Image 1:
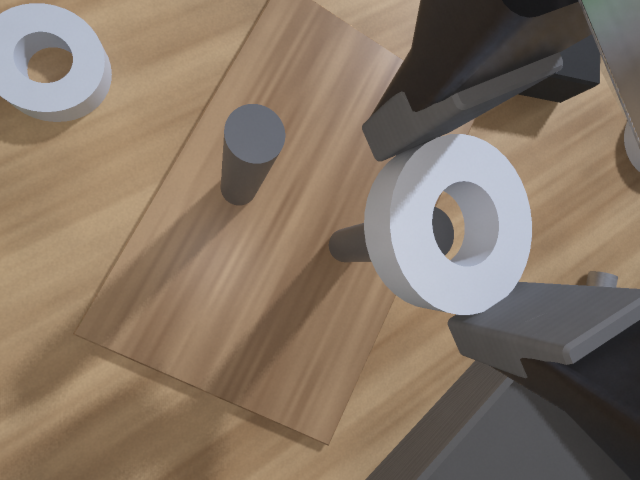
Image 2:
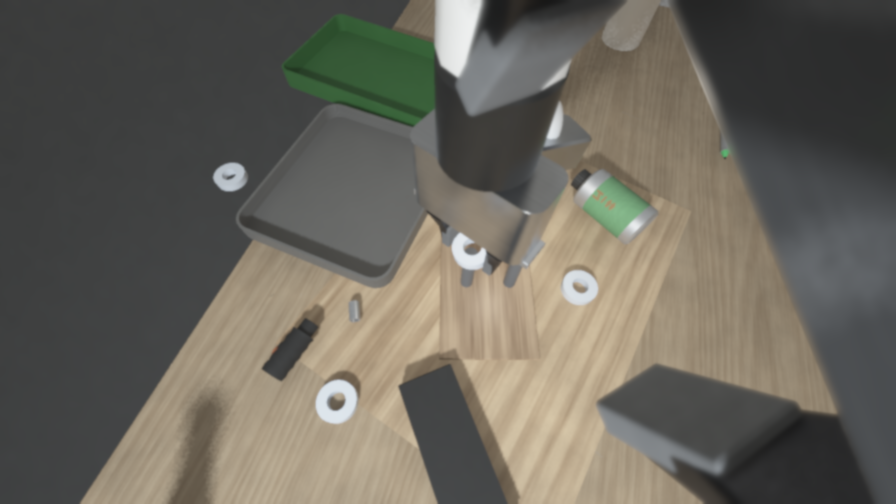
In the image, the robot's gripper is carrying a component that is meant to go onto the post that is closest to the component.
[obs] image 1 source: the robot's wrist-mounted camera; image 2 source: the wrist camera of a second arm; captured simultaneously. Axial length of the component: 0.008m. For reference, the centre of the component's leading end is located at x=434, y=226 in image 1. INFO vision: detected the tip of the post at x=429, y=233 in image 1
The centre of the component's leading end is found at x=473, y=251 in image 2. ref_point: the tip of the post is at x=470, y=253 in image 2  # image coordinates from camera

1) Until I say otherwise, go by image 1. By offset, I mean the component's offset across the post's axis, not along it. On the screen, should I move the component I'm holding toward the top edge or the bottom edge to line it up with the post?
bottom

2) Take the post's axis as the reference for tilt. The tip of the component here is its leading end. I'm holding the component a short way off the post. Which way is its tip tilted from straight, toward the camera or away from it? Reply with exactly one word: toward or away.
toward

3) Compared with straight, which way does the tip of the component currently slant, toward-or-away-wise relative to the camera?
Toward the camera

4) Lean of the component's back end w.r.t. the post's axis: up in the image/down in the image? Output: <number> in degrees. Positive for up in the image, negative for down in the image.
-3

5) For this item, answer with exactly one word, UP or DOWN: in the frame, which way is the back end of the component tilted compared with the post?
DOWN

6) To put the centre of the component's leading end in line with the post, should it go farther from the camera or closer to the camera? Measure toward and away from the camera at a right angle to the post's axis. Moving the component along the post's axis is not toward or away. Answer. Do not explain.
Farther
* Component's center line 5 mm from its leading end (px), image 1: x=453, y=225
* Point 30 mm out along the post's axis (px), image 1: x=550, y=216
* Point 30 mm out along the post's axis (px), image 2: x=473, y=233
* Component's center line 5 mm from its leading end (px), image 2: x=472, y=248
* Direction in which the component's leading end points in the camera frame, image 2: [0.14, 0.41, 0.90]
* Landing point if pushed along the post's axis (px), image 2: x=472, y=253
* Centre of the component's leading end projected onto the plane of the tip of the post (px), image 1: x=423, y=228
